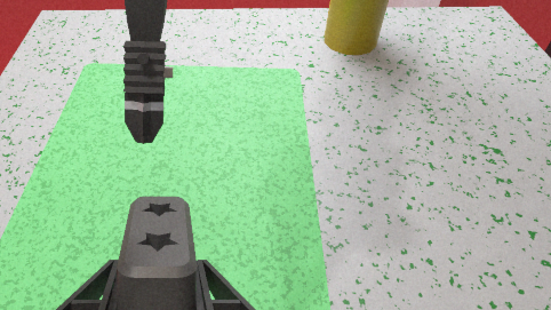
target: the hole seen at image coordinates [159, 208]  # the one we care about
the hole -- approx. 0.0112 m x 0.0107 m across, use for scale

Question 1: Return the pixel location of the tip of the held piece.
(144, 142)
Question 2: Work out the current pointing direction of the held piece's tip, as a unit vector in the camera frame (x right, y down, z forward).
[-0.03, 0.99, 0.16]
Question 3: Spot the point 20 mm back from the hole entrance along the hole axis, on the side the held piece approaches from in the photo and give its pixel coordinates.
(160, 146)
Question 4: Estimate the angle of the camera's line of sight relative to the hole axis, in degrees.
67
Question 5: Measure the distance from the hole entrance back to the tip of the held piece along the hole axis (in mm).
24
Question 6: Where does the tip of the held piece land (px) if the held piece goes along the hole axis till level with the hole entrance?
(143, 220)
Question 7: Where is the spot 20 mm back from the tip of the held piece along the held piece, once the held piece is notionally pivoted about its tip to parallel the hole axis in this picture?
(144, 71)
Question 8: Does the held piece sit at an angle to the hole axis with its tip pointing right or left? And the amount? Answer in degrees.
1° left
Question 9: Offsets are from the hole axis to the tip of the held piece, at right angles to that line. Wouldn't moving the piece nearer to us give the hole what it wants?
No
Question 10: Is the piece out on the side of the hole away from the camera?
No
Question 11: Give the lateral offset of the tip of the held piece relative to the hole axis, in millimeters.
10
